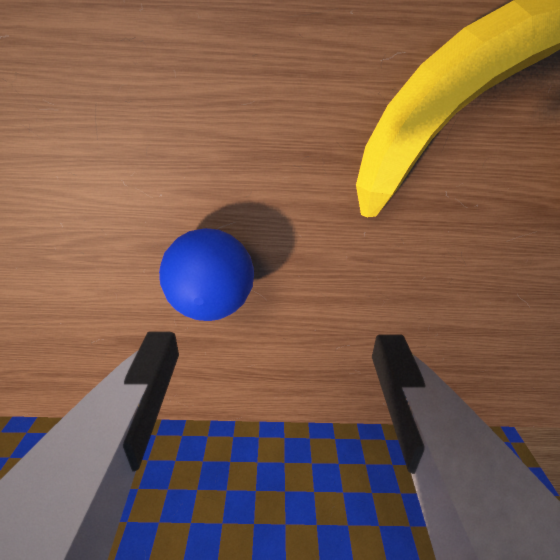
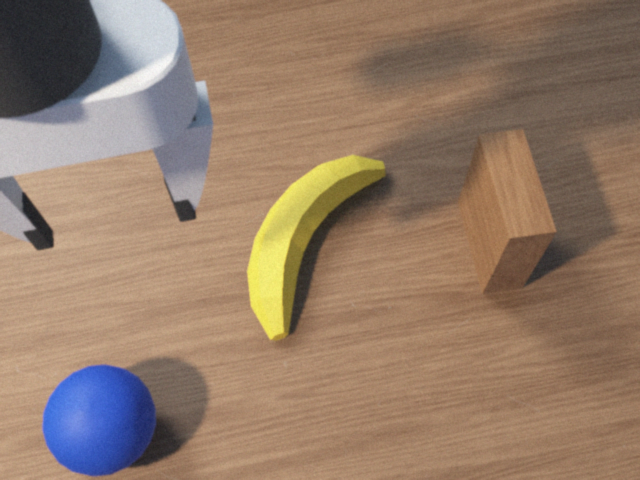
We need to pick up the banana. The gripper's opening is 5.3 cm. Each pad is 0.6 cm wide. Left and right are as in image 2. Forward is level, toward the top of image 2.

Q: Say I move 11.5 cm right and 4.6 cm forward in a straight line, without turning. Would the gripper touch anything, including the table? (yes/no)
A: no
